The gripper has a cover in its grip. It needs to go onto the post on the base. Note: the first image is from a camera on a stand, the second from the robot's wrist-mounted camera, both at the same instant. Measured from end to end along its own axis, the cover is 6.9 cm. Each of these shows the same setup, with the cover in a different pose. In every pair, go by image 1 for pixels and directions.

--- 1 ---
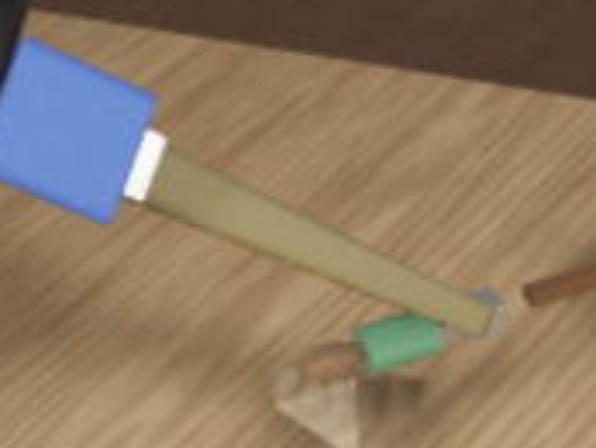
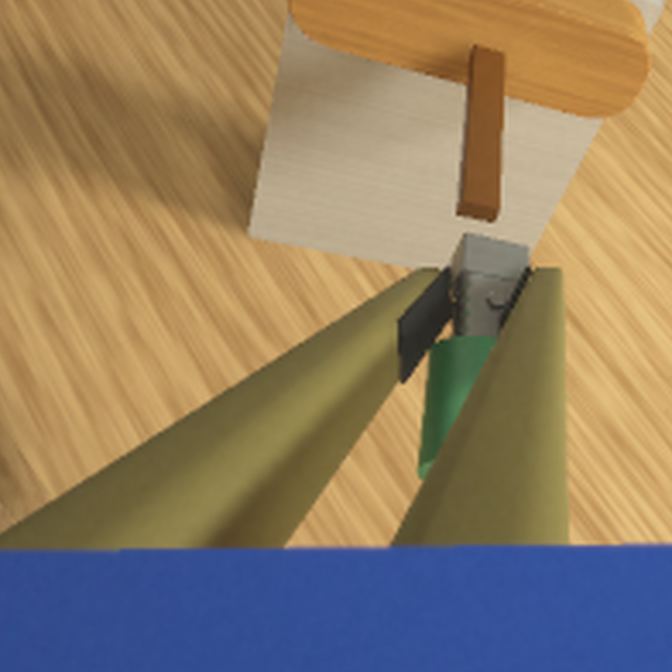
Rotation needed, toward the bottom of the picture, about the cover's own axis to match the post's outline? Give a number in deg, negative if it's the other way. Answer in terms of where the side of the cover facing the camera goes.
-1.2

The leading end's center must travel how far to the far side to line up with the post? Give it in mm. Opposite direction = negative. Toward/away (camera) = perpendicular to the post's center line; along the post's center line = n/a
2.7

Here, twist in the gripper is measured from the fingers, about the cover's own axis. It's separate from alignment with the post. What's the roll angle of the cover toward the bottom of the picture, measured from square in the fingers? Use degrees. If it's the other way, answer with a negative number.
25.4

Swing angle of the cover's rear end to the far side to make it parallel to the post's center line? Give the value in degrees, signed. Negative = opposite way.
0.0

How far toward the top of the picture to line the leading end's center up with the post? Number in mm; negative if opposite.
1.3
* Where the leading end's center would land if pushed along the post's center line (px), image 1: x=531, y=299

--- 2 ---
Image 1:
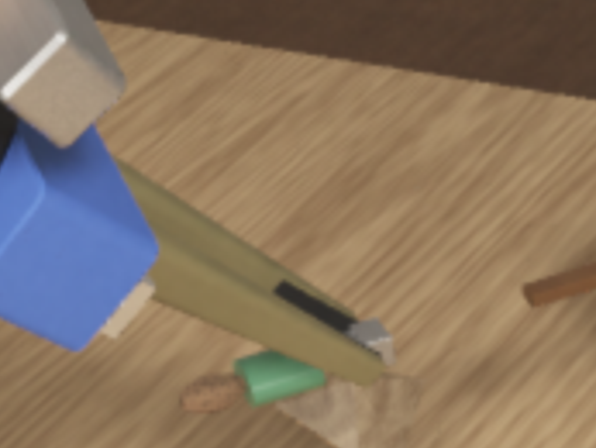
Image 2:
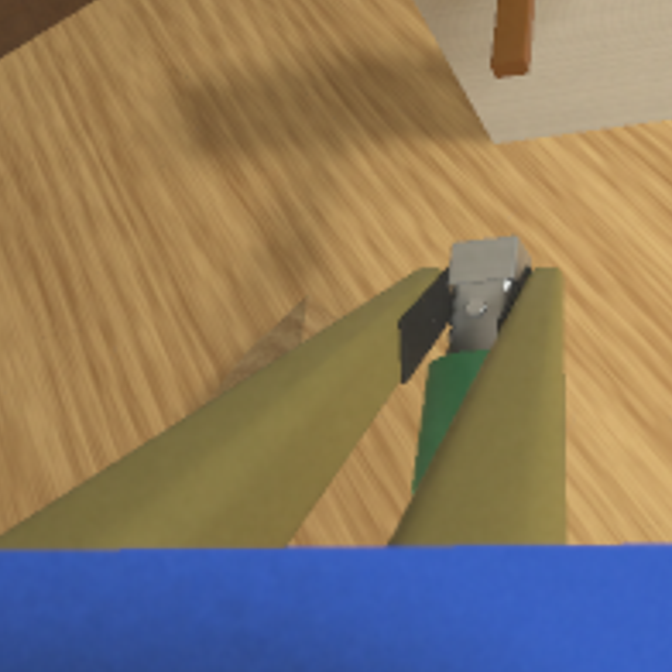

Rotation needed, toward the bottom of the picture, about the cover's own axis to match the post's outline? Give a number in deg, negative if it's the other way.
0.0

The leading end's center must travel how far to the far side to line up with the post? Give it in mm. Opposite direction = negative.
0.0

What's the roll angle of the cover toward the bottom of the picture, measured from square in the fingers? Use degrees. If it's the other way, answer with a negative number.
-11.5

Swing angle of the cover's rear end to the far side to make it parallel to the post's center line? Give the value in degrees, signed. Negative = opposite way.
0.1

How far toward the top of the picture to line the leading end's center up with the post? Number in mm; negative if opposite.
0.1
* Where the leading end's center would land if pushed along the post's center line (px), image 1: x=527, y=296

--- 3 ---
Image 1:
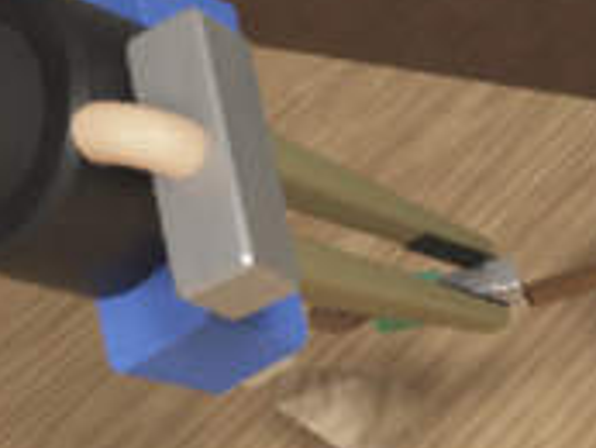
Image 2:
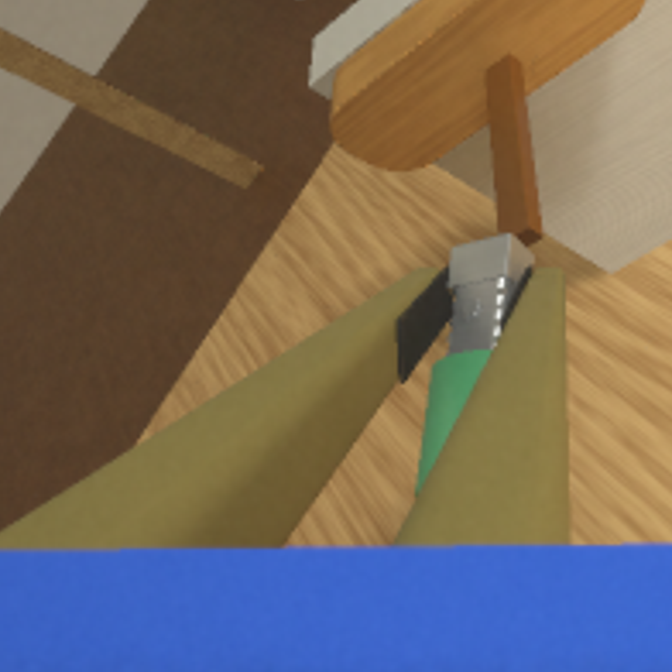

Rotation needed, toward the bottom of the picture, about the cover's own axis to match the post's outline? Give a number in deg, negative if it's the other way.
-12.6

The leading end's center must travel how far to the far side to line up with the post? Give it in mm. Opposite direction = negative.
-2.0

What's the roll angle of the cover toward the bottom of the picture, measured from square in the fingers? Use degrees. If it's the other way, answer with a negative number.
-23.3

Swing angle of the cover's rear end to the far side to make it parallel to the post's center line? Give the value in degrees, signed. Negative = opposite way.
-8.4

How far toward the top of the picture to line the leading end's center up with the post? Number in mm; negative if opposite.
-5.5
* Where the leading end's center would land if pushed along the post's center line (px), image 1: x=521, y=280

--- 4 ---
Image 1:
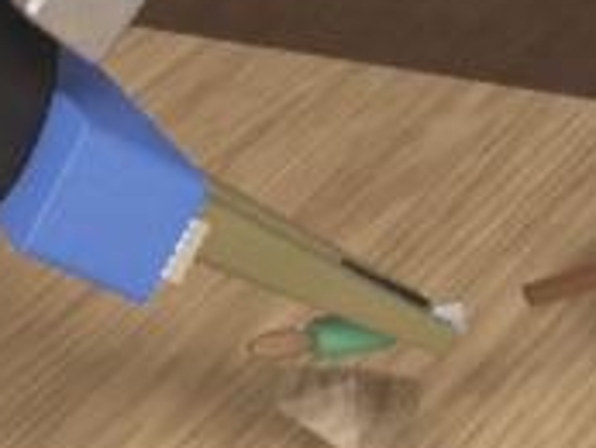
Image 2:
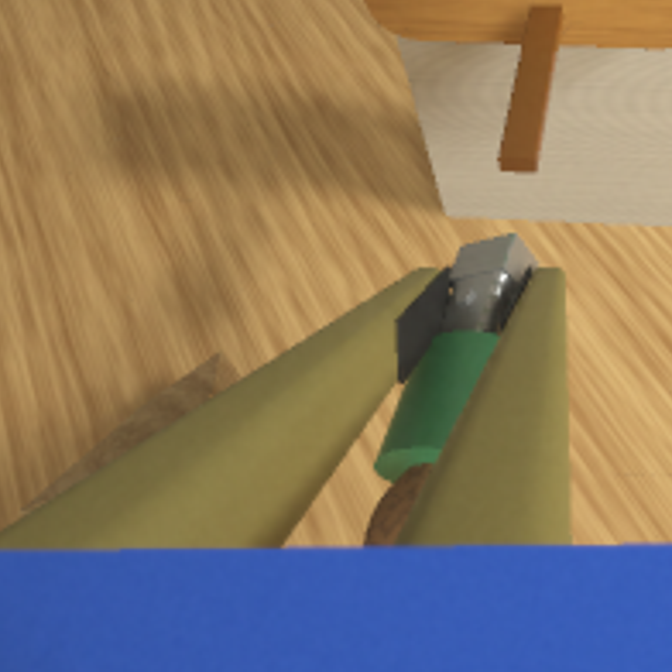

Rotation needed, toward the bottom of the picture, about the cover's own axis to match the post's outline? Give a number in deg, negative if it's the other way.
26.2

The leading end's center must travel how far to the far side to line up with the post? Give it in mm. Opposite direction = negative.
-0.1

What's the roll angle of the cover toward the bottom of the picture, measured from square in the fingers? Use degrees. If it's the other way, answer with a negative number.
-25.4

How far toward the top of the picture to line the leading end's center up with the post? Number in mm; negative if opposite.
0.0
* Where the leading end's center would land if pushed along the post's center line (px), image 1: x=527, y=296
